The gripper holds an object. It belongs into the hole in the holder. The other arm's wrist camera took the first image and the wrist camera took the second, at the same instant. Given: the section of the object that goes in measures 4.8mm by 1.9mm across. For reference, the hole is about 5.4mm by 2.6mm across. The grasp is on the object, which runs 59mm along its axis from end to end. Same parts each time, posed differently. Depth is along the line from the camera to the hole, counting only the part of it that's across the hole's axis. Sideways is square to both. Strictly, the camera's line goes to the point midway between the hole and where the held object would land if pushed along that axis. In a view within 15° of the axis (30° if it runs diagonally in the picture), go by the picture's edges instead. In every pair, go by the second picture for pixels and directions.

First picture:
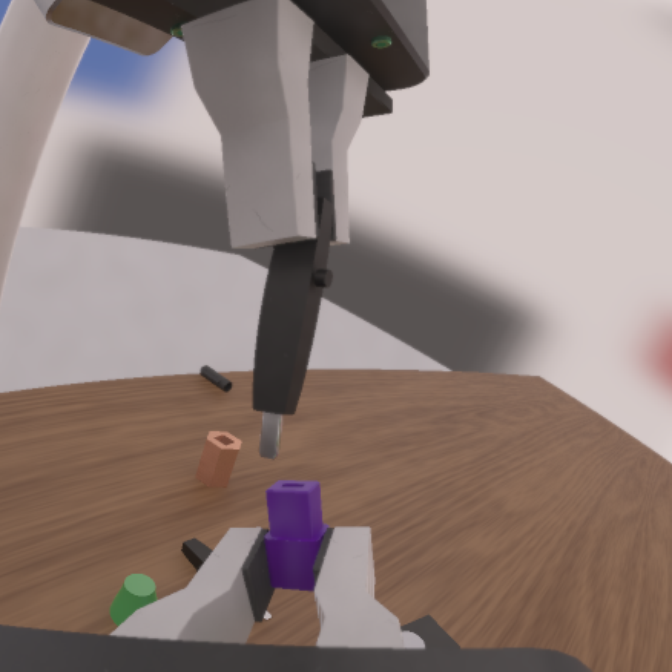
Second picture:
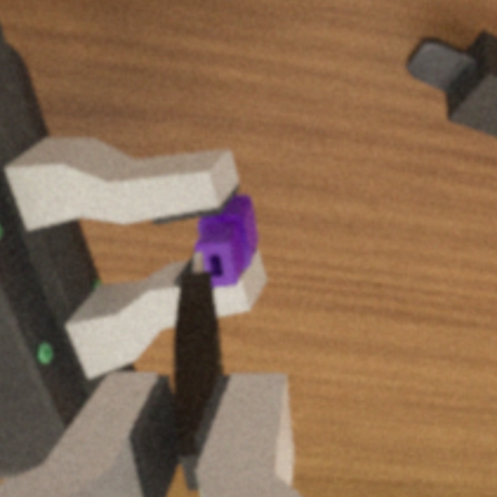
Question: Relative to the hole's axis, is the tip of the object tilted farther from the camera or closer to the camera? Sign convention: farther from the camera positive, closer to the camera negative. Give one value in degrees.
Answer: -3
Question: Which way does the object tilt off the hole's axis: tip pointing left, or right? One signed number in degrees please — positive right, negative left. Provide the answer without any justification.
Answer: -12
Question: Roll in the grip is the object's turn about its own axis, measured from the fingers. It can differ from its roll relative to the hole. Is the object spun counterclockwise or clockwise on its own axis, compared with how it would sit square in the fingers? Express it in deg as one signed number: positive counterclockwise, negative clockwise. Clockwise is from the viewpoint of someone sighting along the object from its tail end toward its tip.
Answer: -1
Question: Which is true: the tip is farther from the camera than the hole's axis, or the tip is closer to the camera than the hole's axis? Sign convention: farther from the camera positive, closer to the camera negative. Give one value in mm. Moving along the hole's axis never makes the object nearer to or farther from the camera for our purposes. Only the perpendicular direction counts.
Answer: -4

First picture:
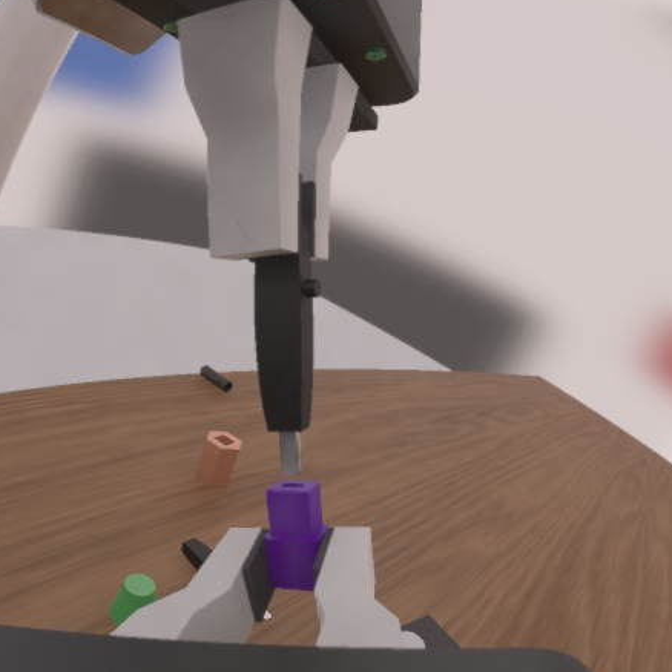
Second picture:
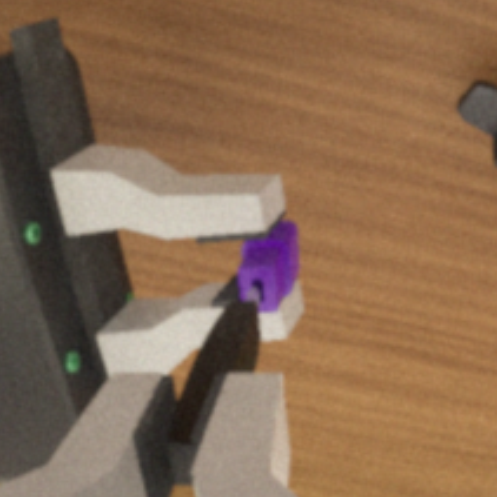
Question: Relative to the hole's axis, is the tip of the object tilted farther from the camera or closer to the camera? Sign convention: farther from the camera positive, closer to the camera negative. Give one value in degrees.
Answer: 0
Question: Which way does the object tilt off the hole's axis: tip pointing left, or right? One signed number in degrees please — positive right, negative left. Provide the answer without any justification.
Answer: 0
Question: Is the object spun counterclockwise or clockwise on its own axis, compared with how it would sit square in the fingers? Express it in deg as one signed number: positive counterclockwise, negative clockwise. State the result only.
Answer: 0
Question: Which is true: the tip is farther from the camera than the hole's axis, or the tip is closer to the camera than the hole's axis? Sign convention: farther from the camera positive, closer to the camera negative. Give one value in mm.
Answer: 0

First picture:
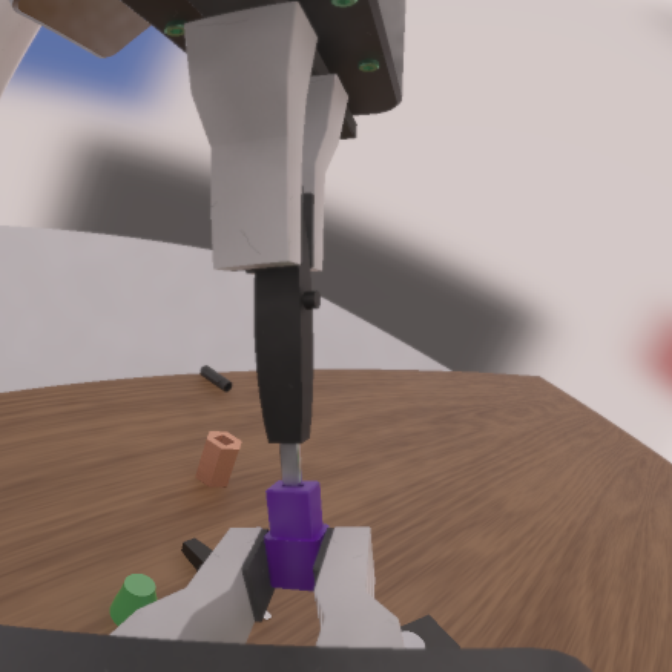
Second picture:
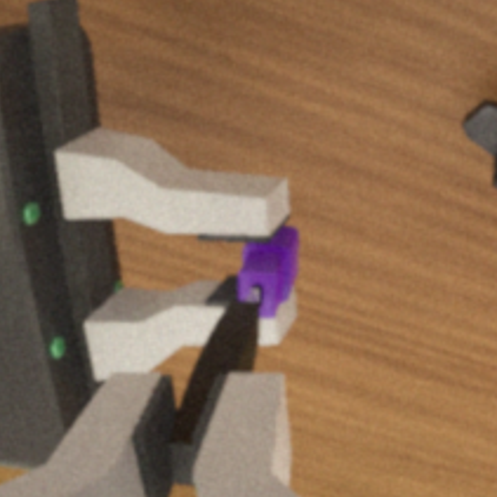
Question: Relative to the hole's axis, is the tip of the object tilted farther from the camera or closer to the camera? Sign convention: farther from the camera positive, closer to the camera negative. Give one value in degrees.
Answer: 0
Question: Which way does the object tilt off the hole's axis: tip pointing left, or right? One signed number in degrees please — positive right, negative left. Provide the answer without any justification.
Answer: 0
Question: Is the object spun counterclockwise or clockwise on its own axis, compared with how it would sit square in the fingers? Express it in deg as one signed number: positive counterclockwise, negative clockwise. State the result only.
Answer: -6

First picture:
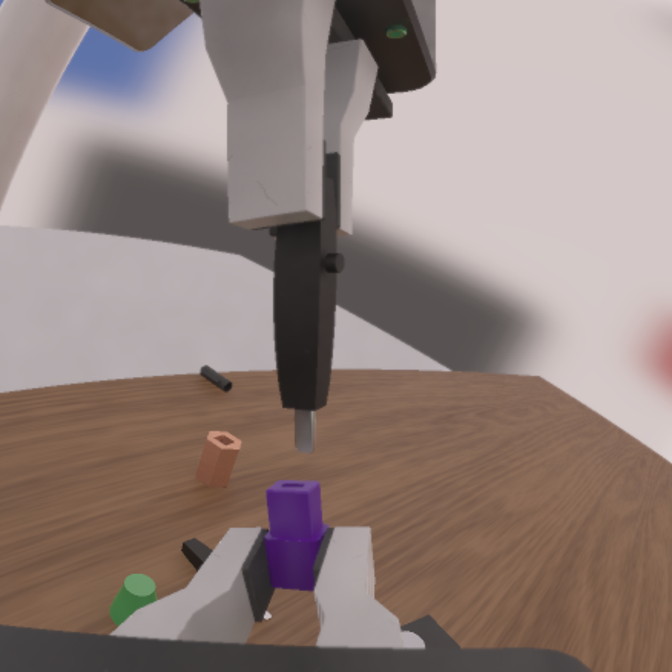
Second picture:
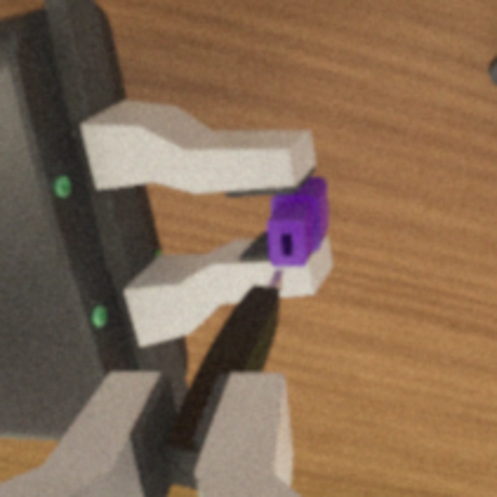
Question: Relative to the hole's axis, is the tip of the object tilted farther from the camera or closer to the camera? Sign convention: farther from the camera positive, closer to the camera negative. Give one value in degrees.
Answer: -5
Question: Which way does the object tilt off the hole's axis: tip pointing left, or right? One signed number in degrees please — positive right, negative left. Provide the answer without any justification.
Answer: 2
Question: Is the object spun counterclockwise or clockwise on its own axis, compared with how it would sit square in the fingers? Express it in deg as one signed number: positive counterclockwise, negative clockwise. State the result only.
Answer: -8
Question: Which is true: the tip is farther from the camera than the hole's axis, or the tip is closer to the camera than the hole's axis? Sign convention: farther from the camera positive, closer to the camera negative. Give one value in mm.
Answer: 3

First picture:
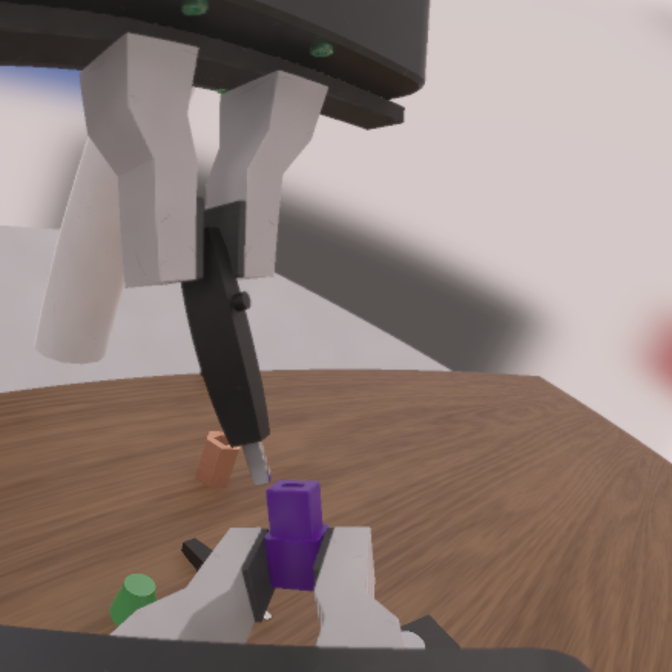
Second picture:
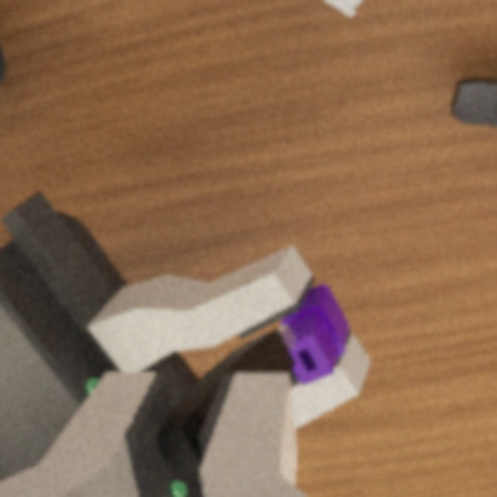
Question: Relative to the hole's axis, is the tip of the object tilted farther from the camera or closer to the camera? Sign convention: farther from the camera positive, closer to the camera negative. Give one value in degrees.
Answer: 5
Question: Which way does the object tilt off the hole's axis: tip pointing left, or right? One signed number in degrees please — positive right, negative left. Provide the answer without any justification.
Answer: 10
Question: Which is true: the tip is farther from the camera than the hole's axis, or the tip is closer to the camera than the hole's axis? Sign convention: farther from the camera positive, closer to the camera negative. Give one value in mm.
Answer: -5
